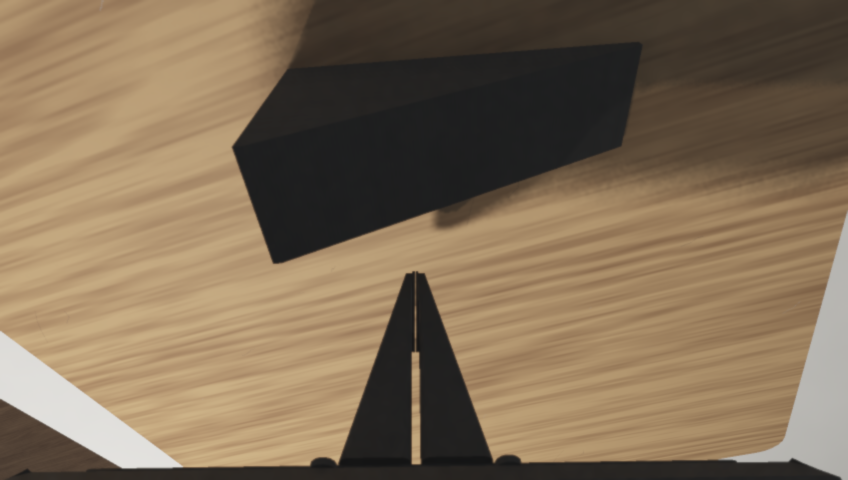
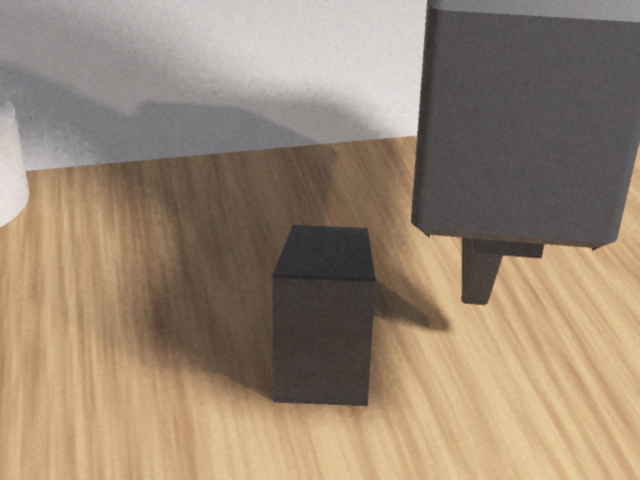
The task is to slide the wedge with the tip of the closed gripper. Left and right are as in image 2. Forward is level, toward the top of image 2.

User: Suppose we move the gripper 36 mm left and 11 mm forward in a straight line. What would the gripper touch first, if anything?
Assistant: The wedge
